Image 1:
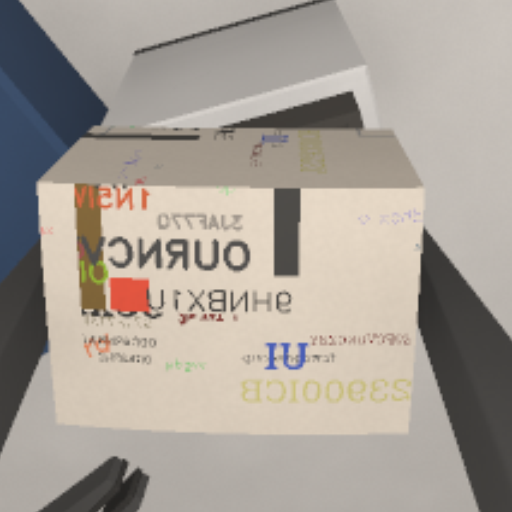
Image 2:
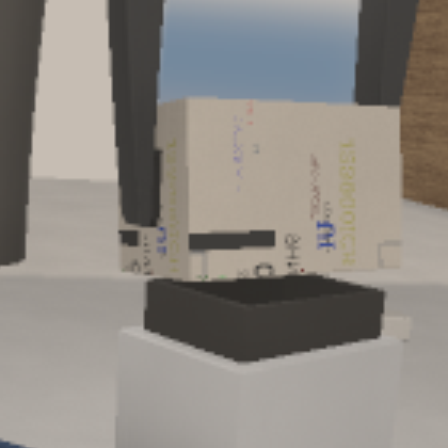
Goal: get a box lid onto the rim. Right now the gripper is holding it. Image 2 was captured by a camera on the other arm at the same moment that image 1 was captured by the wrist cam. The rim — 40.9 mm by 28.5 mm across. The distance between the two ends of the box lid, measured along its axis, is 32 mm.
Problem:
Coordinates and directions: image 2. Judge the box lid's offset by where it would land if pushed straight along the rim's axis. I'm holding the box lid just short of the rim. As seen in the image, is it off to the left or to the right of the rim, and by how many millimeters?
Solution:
To the left, 2.4 mm
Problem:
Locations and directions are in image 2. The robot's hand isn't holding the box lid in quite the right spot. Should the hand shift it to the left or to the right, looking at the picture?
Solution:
It should shift it to the right.
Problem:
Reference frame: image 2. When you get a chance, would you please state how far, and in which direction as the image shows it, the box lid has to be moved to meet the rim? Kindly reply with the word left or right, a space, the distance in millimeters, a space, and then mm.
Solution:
right 2.4 mm
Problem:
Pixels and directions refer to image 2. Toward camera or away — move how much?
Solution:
1.3 mm away from the camera.
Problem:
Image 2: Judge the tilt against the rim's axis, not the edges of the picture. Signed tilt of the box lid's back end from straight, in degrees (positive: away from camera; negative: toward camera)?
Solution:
+5.2°
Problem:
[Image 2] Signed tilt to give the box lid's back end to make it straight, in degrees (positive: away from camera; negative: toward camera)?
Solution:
-5.2°
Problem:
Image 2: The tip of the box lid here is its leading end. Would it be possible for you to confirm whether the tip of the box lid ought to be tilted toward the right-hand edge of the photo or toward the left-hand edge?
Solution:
It ought to be tilted toward the left-hand edge.
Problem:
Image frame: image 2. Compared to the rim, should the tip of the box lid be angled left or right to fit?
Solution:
Left.
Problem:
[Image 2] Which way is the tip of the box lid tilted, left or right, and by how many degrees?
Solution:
Right, 5.9 degrees
